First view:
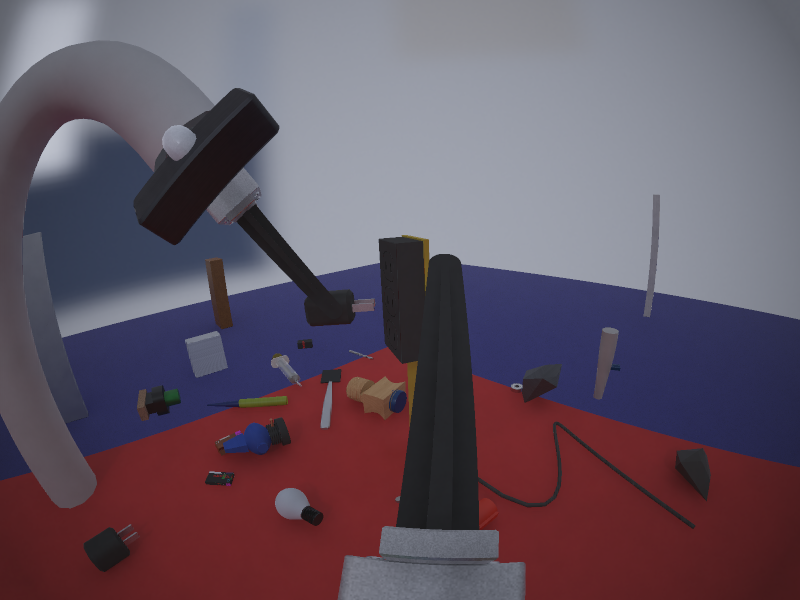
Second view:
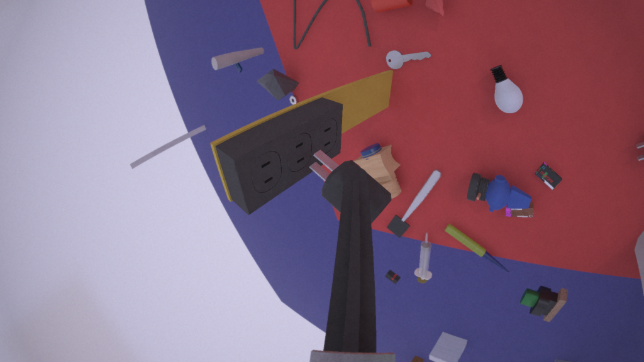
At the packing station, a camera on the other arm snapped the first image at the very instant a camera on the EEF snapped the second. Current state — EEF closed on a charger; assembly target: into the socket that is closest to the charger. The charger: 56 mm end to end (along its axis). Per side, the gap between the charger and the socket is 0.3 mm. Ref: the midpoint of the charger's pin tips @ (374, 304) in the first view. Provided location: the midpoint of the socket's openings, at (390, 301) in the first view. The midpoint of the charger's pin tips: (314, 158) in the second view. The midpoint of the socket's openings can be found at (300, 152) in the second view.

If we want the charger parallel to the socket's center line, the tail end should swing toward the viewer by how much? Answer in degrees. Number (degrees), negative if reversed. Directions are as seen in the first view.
19
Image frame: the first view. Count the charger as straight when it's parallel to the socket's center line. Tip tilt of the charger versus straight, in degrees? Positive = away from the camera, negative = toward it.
-19°
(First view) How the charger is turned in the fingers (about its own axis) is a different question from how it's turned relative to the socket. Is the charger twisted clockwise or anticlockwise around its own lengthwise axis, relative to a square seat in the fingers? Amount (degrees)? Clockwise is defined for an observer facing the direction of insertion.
1 degree clockwise
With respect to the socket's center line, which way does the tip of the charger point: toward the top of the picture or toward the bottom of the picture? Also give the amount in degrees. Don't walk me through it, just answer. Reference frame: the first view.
4 degrees down
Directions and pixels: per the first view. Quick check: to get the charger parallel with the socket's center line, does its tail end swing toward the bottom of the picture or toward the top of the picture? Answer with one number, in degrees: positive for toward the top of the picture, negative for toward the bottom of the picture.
-4
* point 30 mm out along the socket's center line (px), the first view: (354, 306)
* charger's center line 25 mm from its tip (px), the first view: (344, 306)
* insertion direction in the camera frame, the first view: [0.94, -0.13, 0.31]
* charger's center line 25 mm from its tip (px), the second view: (342, 182)
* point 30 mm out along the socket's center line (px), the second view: (332, 170)
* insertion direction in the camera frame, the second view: [-0.74, -0.44, 0.51]
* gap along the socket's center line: 0.0138 m
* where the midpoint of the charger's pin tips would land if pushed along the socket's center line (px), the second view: (300, 150)
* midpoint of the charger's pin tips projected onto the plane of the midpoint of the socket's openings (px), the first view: (390, 302)
